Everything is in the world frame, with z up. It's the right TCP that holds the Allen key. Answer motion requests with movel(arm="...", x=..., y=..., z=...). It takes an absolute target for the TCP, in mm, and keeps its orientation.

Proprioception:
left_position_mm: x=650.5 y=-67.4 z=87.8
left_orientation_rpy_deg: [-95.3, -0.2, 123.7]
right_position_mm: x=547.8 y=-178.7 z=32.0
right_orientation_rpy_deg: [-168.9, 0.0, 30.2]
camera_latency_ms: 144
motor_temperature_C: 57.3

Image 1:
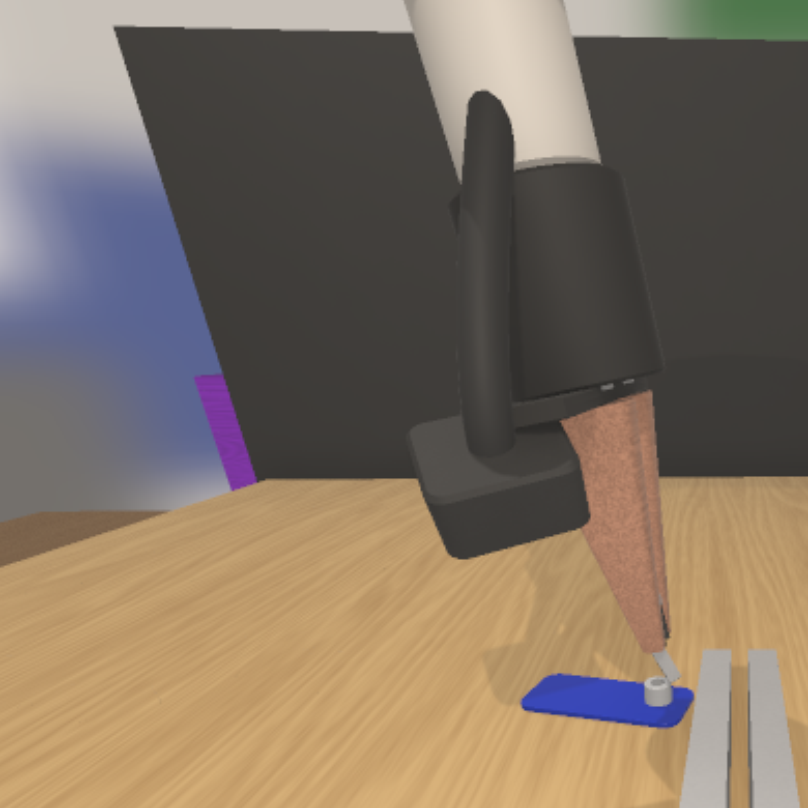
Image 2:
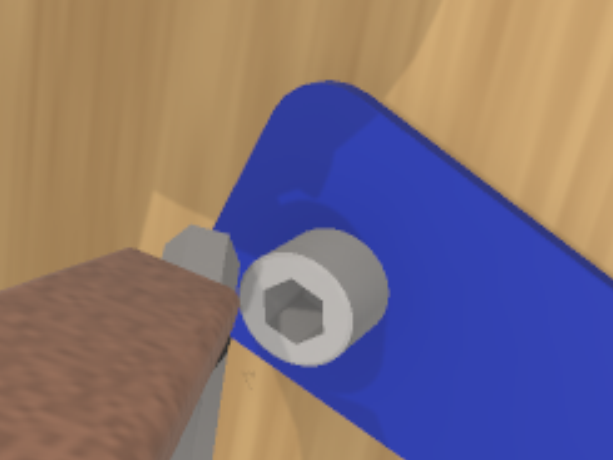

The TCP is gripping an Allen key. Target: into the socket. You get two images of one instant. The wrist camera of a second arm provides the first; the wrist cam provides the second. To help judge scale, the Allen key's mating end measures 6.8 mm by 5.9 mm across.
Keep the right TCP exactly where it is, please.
movel(arm="right", x=547.8, y=-178.7, z=32.0)
